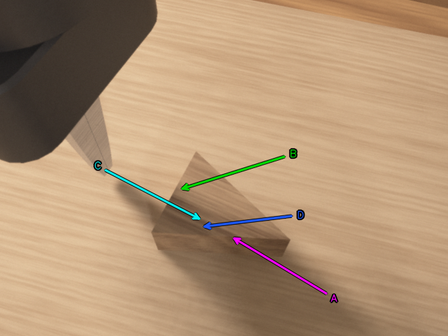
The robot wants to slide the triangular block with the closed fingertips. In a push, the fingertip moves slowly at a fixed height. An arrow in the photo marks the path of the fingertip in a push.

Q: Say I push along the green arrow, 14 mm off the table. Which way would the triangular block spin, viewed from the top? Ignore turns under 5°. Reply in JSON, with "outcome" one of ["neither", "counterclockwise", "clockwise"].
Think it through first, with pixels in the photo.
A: The push goes from (284, 156) to (182, 188).
In the photo, it goes mostly left.
The center of mass is at (212, 216).
The push's line passes above the center of mass.
Pushing left, above the center of mass, turns it counterclockwise.
Answer: {"outcome": "counterclockwise"}
